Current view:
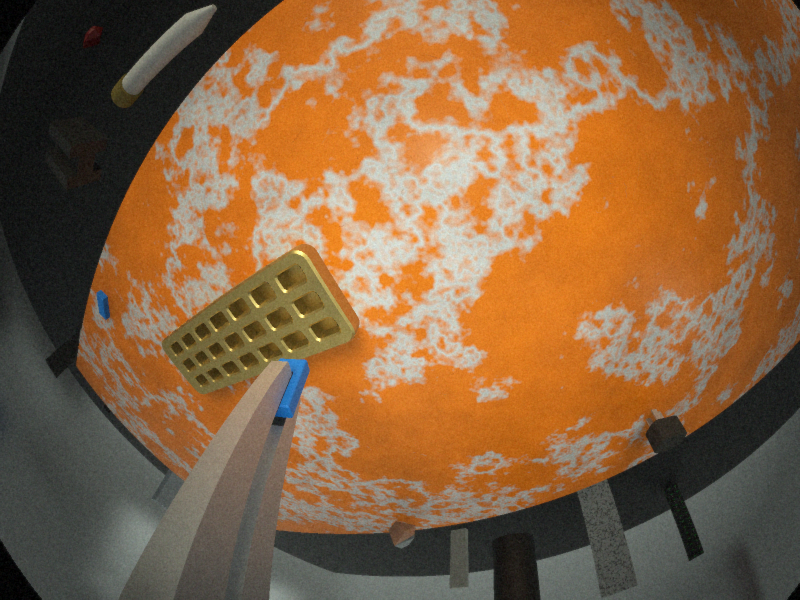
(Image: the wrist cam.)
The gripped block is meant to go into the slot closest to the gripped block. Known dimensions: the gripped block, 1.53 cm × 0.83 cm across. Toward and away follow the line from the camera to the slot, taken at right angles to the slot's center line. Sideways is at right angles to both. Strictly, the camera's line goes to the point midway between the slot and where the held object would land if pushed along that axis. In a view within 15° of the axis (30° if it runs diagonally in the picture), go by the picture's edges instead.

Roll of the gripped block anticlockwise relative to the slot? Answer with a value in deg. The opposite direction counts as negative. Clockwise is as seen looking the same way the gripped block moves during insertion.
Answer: -26
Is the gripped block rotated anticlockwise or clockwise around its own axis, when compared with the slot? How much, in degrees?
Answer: 26° clockwise
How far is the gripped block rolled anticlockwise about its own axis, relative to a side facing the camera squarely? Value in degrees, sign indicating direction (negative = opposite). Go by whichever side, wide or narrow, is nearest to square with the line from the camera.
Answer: +32
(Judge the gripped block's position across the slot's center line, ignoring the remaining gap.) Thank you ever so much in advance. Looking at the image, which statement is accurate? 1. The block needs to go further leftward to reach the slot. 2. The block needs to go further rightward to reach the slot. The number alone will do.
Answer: 2
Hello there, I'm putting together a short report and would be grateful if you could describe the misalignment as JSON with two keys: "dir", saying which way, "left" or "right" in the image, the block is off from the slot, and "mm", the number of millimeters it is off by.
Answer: {"dir": "left", "mm": 4.1}
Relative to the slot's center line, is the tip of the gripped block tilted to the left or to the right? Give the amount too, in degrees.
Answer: 5° left
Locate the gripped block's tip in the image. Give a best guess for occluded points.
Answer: (294,364)
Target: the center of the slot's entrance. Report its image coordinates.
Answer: (324,329)
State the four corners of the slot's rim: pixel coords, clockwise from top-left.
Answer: (308,327), (331,317), (340,331), (318,340)
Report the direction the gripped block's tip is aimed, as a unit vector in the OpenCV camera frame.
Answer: [-0.02, -0.46, 0.89]
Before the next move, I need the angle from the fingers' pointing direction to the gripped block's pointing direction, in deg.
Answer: 0
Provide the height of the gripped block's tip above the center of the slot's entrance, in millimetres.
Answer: 34.8
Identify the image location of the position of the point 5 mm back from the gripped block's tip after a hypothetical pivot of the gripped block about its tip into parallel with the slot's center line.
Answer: (291,370)
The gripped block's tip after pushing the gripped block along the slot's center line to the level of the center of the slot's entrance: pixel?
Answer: (317,327)
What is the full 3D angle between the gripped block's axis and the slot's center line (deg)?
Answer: 5
